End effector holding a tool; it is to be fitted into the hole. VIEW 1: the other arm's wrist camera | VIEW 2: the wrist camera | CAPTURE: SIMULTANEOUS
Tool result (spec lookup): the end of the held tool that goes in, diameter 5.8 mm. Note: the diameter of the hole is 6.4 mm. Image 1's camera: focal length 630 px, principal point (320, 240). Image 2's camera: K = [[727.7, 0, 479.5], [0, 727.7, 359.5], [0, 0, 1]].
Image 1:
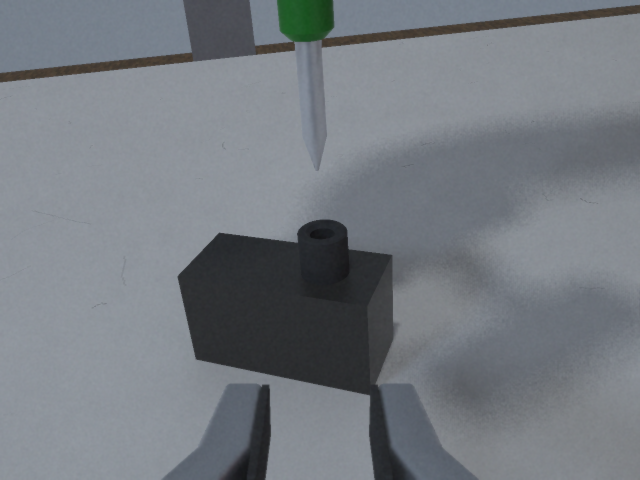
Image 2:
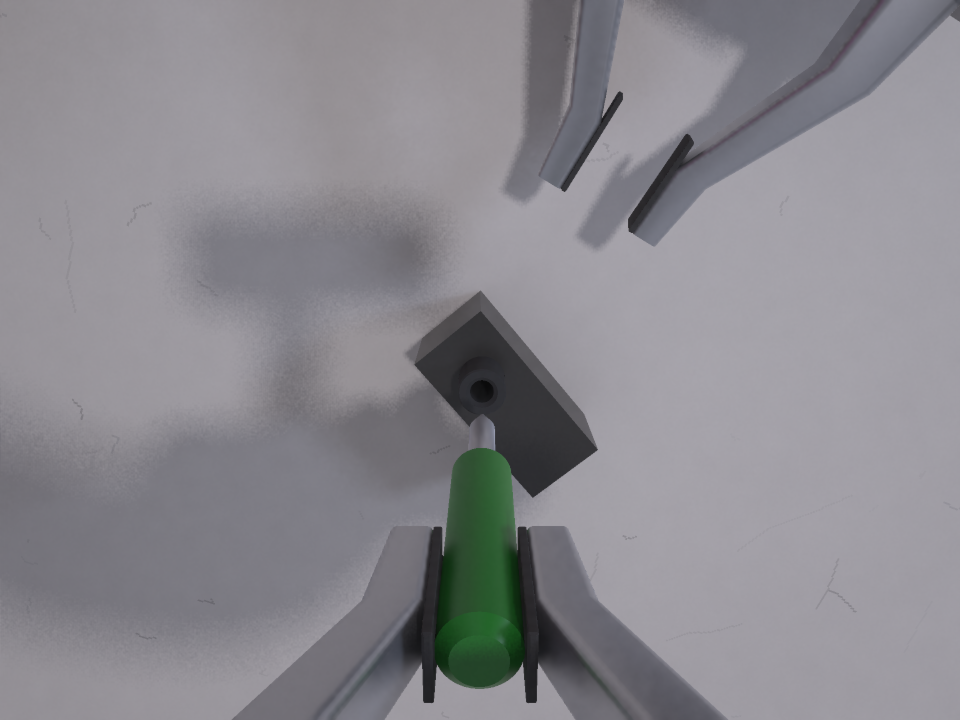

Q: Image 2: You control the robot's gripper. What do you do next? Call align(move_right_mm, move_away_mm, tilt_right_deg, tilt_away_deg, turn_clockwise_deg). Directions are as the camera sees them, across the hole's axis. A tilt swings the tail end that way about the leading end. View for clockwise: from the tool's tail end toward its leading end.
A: align(0.0, 0.0, 0, 0, 0)
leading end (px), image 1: (317, 170)
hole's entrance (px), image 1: (322, 230)
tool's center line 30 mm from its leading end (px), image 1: (308, 43)
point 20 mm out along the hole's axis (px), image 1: (316, 158)
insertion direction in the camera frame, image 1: [0.07, 0.86, 0.51]
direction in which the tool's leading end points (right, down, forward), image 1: [0.06, 0.86, 0.50]
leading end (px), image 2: (482, 415)
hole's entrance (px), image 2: (481, 392)
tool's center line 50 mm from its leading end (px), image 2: (481, 516)
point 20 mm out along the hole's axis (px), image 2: (482, 420)
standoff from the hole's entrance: 16.9 mm
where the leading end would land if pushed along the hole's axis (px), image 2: (482, 392)
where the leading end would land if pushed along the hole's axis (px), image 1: (321, 230)

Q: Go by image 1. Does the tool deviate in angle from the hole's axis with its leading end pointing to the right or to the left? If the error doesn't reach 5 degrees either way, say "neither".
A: neither
